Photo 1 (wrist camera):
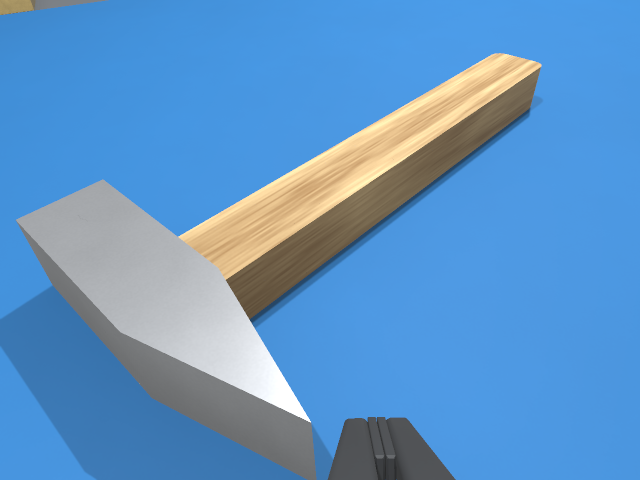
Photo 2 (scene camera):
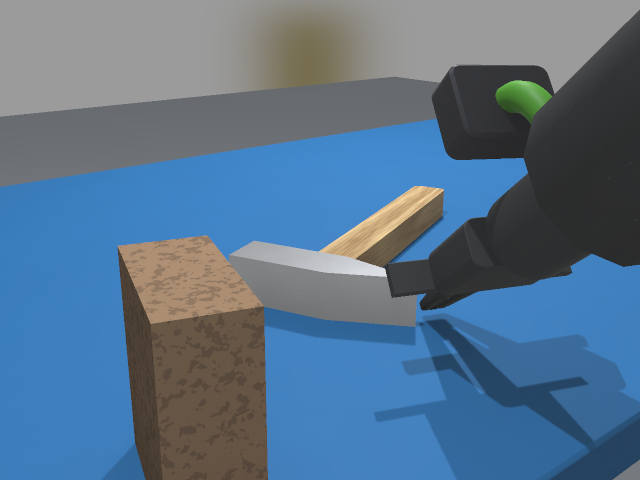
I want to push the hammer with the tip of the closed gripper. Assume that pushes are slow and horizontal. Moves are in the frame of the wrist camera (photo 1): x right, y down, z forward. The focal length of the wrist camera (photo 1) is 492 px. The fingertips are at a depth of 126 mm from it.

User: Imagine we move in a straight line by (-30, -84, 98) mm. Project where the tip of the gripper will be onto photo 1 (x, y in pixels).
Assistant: (285, 160)

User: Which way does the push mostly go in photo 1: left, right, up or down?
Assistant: up

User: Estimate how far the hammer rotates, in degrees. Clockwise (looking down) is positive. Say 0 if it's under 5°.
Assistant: -35
